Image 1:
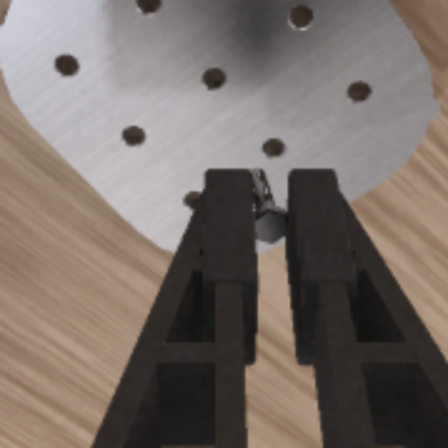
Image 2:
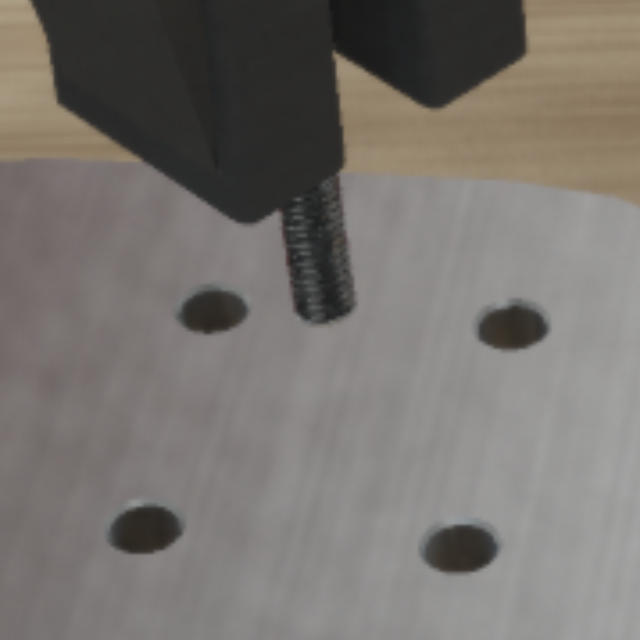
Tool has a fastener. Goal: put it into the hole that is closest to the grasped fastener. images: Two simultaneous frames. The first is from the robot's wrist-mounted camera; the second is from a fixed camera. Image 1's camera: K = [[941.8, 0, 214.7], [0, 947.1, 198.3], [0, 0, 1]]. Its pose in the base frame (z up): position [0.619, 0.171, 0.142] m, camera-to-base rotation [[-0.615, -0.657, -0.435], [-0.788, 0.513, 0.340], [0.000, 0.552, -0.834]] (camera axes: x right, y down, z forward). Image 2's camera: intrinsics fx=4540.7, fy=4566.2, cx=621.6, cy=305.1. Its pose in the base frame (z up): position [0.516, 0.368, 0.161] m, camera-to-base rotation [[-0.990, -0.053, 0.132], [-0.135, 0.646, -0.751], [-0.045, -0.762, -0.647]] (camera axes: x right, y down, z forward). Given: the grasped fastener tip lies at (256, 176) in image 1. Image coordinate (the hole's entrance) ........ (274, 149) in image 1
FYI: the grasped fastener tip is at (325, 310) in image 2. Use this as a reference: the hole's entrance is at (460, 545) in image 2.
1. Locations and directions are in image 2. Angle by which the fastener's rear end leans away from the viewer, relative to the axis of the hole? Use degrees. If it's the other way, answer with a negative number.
9
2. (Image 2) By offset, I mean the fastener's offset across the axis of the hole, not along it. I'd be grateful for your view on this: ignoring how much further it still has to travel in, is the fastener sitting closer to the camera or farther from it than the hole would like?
farther
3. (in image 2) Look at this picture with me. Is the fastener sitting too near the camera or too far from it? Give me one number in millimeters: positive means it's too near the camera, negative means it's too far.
-1.0 mm
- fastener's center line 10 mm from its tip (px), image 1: (265, 206)
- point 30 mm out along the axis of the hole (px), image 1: (285, 262)
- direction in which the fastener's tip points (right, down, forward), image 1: [-0.08, -0.43, 0.90]
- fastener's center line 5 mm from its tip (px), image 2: (312, 217)
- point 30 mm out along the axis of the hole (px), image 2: (414, 50)
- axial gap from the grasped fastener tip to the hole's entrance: 14.7 mm
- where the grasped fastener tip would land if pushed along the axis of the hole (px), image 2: (352, 542)
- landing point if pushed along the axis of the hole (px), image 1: (253, 127)
